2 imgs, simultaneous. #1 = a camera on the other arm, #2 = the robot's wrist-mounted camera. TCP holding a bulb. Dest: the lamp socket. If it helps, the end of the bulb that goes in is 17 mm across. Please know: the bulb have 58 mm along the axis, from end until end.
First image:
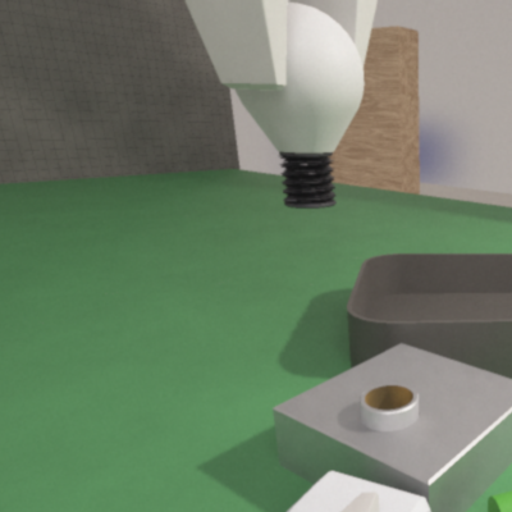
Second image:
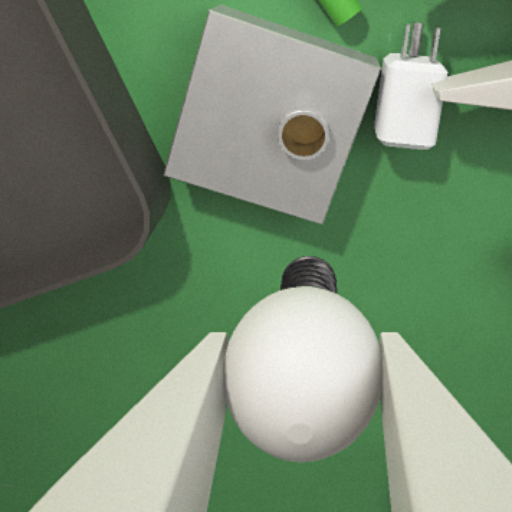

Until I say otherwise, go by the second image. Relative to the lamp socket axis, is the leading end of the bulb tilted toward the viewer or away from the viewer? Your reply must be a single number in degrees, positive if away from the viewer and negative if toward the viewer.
0

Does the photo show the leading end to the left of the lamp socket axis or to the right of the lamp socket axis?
Right

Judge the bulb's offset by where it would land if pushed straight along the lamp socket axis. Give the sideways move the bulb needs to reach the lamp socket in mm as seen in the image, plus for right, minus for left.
-6.7 mm

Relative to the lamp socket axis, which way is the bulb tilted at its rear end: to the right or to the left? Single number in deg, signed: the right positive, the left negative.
0

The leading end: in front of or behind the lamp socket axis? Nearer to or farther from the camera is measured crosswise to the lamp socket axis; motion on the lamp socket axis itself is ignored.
Behind

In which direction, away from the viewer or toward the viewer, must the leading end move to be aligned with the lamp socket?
Toward
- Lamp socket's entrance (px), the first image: (389, 397)
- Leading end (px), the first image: (310, 204)
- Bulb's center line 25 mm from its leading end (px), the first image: (303, 124)
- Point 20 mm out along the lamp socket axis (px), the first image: (387, 348)
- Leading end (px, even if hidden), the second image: (309, 278)
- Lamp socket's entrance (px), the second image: (303, 135)
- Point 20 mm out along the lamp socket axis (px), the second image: (301, 151)
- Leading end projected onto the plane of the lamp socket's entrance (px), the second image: (314, 188)
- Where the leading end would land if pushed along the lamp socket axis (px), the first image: (326, 393)
